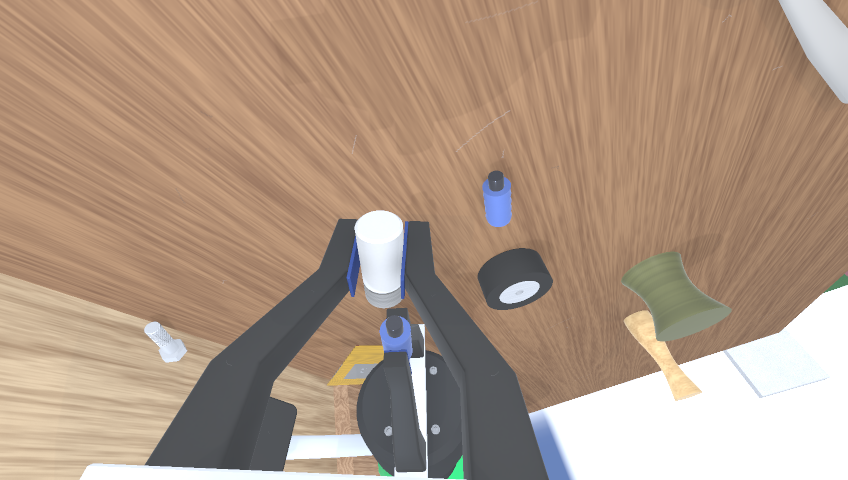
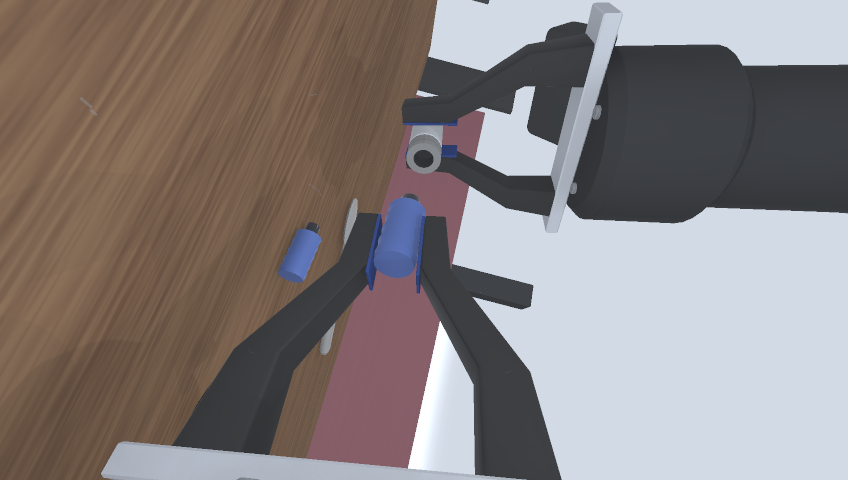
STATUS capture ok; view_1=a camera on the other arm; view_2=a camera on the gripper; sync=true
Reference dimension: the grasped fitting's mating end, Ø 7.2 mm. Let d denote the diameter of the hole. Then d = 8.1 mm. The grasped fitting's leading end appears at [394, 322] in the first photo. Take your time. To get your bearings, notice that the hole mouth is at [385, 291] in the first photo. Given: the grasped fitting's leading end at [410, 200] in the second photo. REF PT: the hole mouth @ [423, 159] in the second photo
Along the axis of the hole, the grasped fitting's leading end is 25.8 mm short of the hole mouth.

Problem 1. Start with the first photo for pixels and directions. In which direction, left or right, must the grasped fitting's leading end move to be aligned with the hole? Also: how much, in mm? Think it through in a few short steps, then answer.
Leading end at [394, 322], hole at [385, 291]
Gap along the axis ≈ 25.8 mm
Pushed straight in, it lands at [391, 284]
Its miss has a component of 6.7 px right
Scale that way ≈ 2.77 px/mm
Offset = 6.7 / 2.77 = 2.4 mm
=> 2.4 mm left
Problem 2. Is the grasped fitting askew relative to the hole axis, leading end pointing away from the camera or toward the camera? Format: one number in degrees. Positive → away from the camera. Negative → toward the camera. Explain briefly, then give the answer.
Leading end at [394, 322]
20 mm back along its center line: [397, 343]
If it were straight, that would be at [395, 345]
The difference has a component of 2.4 px away from the camera
At about 2.0 px/mm, that's 2.4 / 2.0 = 1.2 mm
Its rear end leans asin(1.2 / 20) = 3° that way, so its leading end points toward the camera
=> -3
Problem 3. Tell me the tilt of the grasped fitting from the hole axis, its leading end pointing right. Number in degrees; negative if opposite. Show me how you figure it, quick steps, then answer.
Leading end at [394, 322]
20 mm back along its center line: [397, 343]
If it were straight, that would be at [395, 345]
The difference has a component of 1.7 px right
At about 2.19 px/mm, that's 1.7 / 2.19 = 0.8 mm
Its rear end leans asin(0.8 / 20) = 2° that way, so its leading end points left
=> -2
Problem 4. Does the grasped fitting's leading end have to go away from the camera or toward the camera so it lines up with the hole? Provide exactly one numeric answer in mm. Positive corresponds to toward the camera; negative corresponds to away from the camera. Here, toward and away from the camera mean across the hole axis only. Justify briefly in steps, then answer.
The first photo: leading end at [394, 322], hole at [385, 291]
The second photo: leading end at [410, 200], hole at [423, 159]
Let g be the gap along the axis, d the offset away from the first photo's camera, and s the offset to the right in the first photo
s ≈ 2.4 mm
In the first photo it looks 13.2 mm out along the axis: 0.59 g - 0.8 d + 0.01 s = 13.2
In the second photo it looks -2.7 mm across the axis (right is positive): -1.0 d = -2.7
Solving: g = 26.0 mm, d = 2.7 mm
=> 2.7
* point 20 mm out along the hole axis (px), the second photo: [419, 187]
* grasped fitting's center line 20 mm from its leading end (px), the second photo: [400, 239]
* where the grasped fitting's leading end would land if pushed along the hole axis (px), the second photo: [416, 163]
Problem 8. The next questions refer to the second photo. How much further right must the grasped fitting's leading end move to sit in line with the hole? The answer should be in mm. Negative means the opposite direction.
2.7
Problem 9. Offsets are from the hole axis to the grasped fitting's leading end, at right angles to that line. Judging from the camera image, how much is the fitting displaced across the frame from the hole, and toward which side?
2.7 mm toward the left
